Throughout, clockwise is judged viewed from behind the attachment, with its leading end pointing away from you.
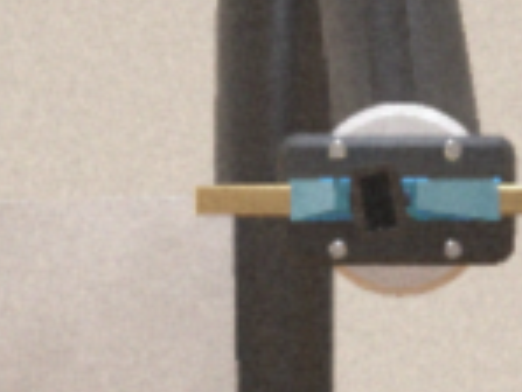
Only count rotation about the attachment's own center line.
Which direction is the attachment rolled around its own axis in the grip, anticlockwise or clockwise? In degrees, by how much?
9° clockwise

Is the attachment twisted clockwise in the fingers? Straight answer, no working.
yes
